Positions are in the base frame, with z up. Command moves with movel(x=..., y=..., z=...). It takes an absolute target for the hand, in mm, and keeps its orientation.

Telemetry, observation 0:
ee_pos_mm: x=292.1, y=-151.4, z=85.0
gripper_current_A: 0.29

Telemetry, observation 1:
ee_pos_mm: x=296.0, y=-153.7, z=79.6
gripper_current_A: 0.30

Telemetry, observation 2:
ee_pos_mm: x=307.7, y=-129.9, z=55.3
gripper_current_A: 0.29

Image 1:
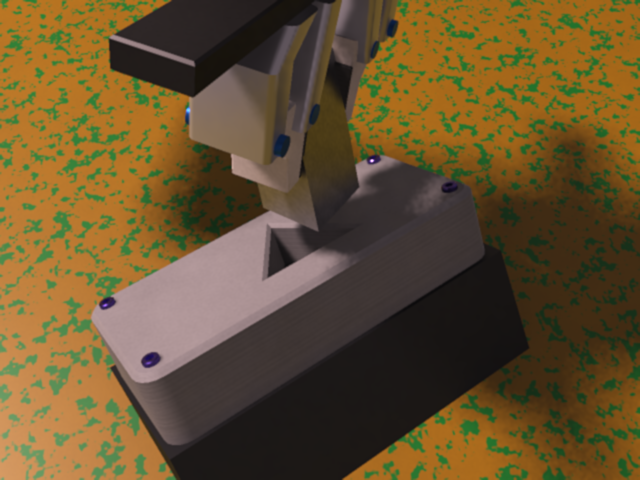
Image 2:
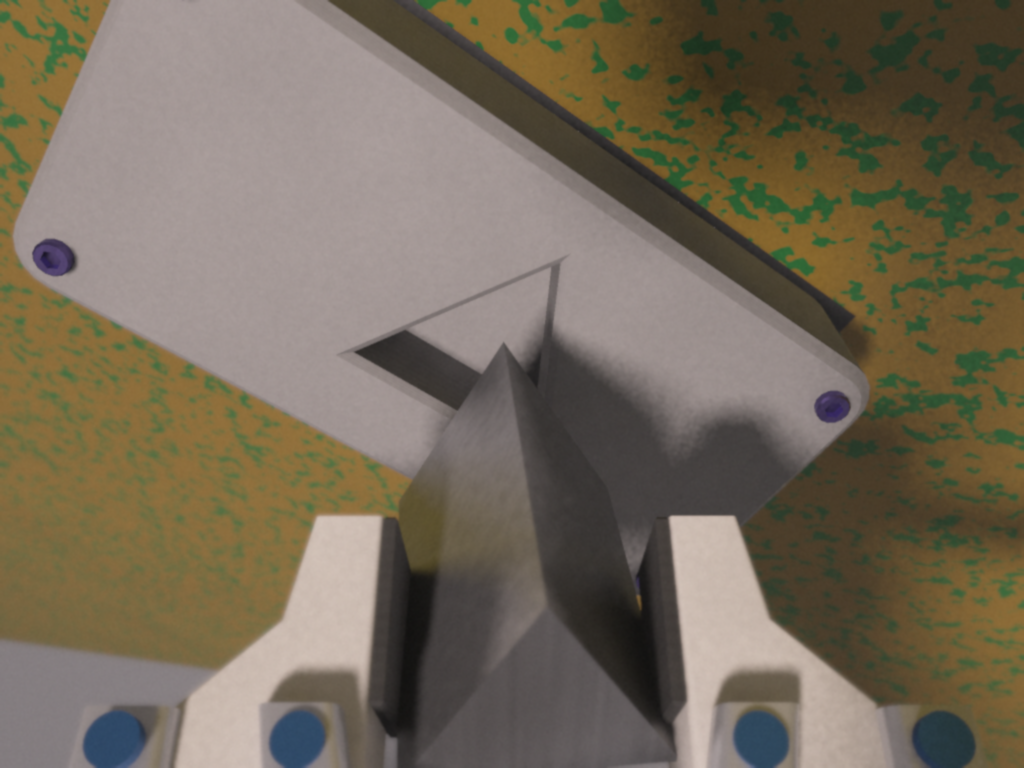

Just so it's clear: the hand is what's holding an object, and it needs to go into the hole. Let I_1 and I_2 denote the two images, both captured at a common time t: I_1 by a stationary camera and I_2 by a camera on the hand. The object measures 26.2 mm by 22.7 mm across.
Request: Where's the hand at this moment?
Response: x=307.7, y=-129.9, z=55.3

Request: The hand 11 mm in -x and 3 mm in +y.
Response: movel(x=296.7, y=-126.9, z=55.3)

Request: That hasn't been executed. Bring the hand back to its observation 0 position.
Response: movel(x=292.1, y=-151.4, z=85.0)
